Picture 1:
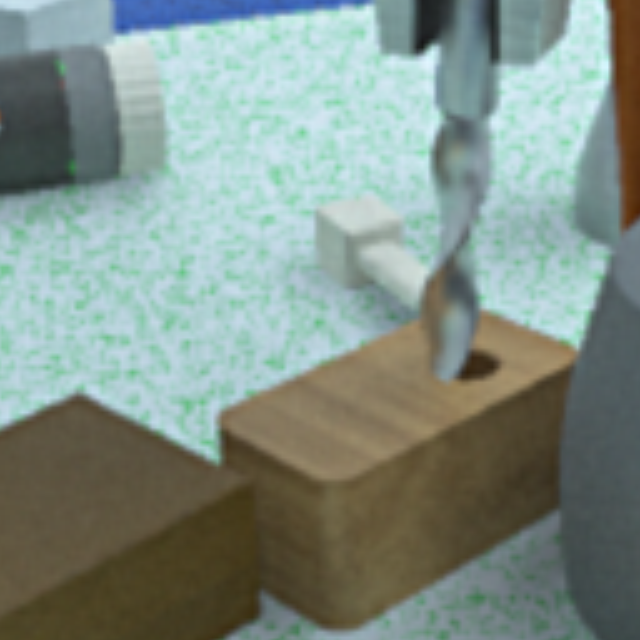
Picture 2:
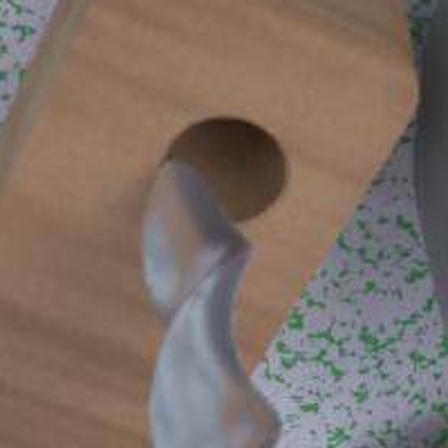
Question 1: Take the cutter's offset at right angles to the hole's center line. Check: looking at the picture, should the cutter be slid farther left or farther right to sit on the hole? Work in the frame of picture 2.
Farther right
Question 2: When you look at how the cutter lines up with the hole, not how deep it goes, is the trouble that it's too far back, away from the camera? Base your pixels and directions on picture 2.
Yes
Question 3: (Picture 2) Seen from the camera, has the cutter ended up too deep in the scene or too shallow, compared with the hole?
Too deep
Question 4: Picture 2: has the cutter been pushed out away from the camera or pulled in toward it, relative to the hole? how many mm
pushed out away from the camera, 3 mm
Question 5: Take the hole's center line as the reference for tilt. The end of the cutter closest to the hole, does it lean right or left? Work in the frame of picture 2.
It leans left.
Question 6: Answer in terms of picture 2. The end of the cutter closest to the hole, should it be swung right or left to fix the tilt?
It should be swung right.
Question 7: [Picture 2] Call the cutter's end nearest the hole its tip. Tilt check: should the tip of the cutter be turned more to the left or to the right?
right
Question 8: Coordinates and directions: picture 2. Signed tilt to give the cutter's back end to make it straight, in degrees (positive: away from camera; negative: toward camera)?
+2°
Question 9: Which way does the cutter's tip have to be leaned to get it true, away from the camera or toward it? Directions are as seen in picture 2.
Toward
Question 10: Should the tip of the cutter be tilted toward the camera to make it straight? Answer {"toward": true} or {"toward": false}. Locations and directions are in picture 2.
{"toward": true}
